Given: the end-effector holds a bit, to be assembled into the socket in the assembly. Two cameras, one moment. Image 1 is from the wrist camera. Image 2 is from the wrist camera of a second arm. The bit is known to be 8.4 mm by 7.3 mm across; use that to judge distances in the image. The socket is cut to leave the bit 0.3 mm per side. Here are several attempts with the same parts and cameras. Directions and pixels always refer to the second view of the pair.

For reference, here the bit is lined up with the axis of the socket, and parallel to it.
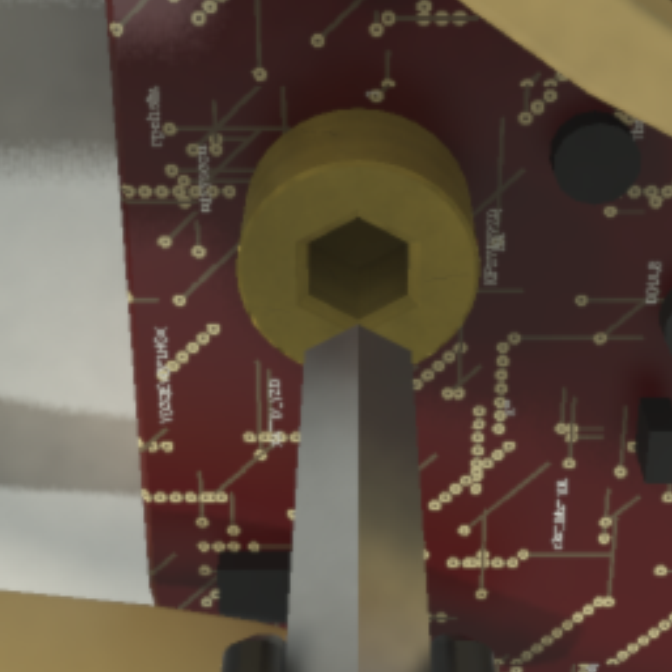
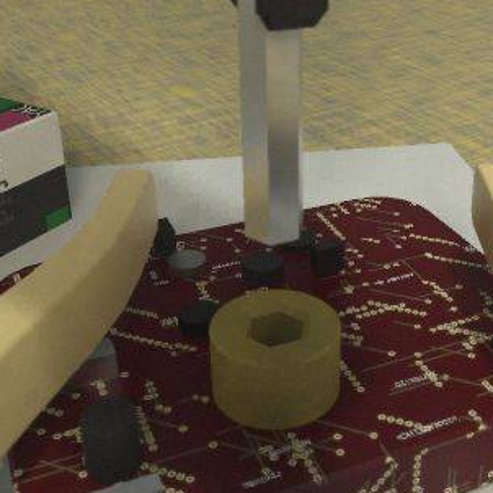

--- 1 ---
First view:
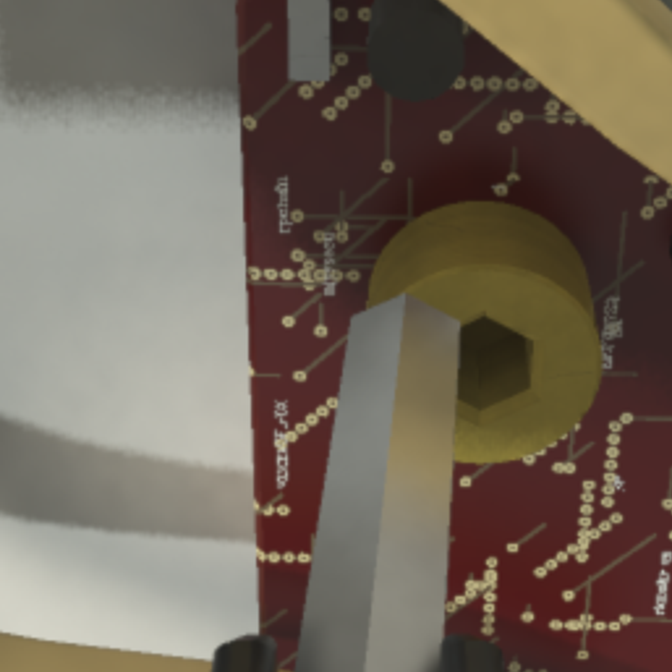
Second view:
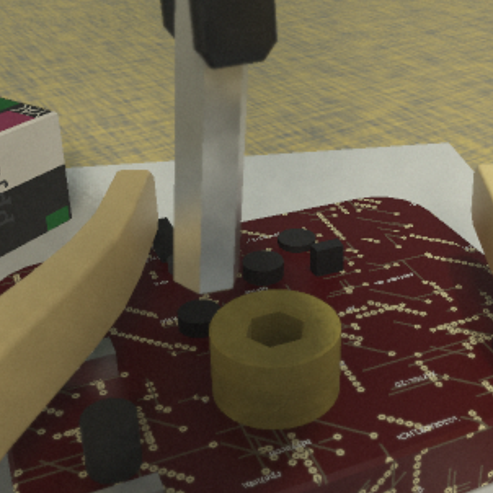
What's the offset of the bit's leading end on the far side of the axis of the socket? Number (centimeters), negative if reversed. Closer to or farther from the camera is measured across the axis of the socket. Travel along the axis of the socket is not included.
-0.97
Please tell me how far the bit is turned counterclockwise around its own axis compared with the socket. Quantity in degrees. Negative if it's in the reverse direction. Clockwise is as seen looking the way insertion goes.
0
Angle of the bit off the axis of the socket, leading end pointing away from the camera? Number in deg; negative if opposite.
2
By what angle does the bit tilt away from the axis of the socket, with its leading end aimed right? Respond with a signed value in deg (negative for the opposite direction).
-4
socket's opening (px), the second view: [275, 324]

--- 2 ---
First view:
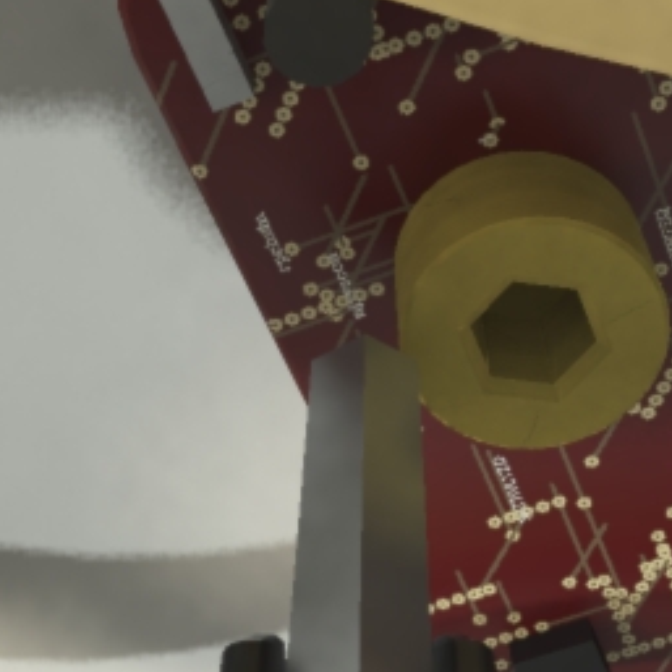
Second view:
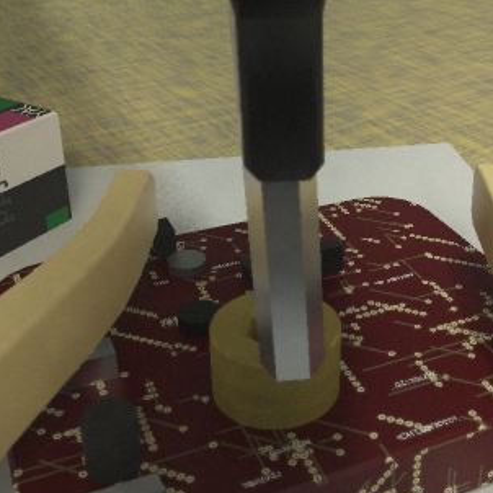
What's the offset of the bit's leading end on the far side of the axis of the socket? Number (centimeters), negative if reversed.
-1.19
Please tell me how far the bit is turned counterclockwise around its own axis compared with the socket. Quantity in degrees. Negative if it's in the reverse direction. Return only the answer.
-22
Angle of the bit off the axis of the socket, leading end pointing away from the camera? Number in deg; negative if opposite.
1
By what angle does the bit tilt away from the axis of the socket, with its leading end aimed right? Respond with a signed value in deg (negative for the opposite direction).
3
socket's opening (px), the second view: [275, 324]

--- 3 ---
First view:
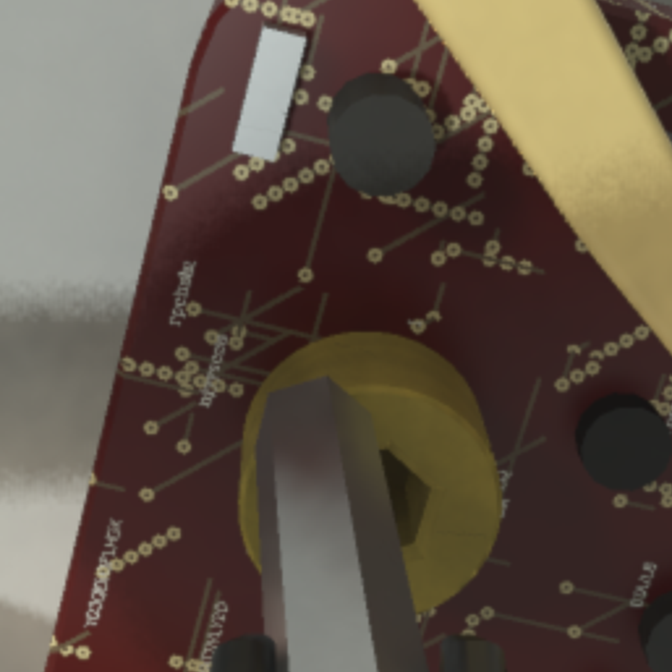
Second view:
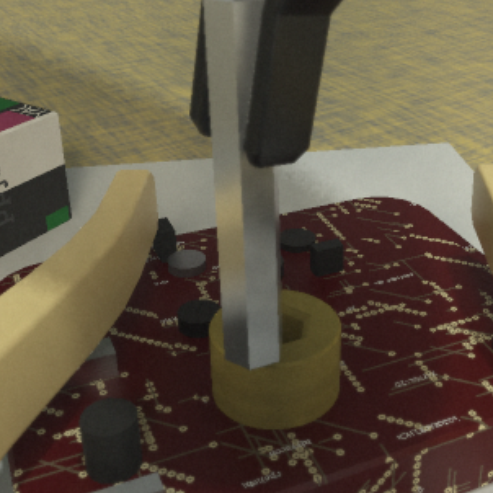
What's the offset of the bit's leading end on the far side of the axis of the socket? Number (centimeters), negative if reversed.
-0.73
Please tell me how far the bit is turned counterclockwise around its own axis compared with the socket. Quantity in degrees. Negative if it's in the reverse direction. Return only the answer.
1
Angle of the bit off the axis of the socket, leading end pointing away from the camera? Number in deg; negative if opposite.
-3
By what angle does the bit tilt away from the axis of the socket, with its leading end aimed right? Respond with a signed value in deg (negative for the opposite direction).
1
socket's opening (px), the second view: [275, 324]

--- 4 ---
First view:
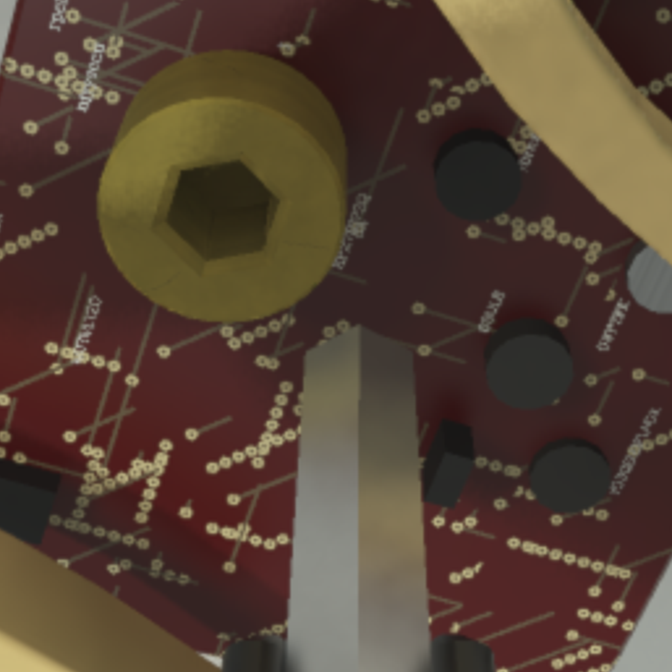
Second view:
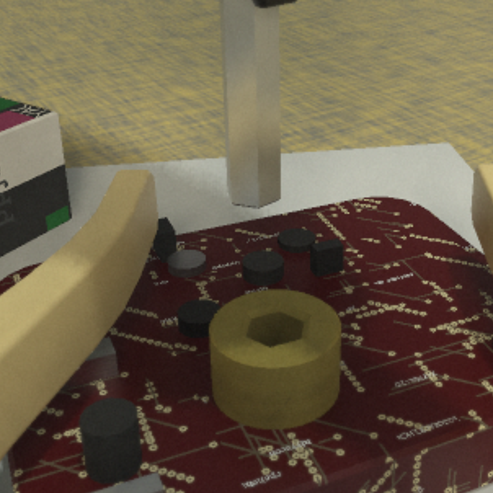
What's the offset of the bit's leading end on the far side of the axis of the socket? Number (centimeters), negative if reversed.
1.14
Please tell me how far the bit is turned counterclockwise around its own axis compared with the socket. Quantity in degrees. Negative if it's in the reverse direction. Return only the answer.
19
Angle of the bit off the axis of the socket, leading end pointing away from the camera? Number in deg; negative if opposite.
0
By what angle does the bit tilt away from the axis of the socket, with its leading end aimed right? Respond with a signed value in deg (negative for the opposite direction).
0
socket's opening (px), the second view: [275, 324]
